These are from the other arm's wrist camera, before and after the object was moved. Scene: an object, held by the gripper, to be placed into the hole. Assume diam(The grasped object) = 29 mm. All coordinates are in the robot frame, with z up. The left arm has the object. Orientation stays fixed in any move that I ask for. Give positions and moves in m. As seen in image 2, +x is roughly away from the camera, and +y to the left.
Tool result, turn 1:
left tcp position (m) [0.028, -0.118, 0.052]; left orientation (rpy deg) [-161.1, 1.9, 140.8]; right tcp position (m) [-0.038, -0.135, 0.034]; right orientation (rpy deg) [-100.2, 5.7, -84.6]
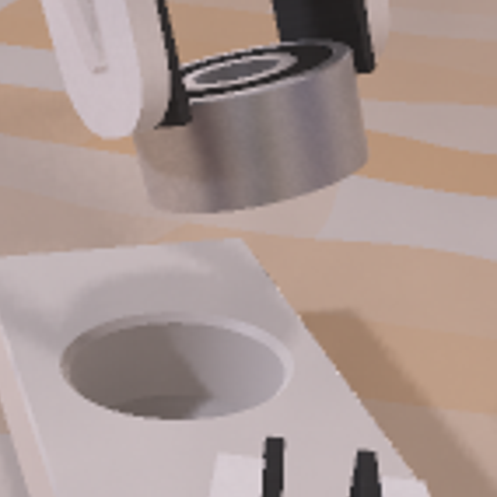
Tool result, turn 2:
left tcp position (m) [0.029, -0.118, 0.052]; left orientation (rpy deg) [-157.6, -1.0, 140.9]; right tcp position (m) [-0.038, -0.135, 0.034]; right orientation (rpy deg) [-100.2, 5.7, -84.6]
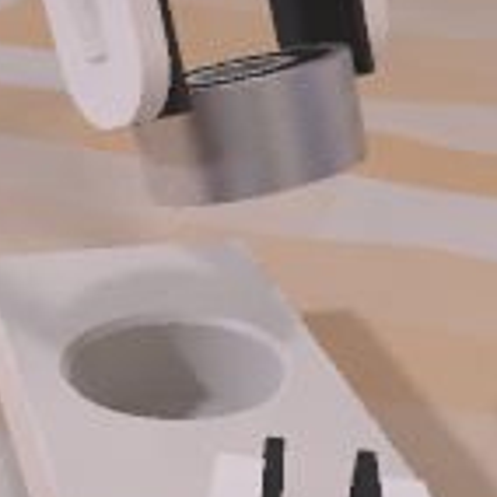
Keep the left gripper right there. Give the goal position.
[0.029, -0.118, 0.052]
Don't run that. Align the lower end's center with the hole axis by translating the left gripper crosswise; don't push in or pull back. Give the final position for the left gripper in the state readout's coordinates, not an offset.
[0.028, -0.108, 0.052]
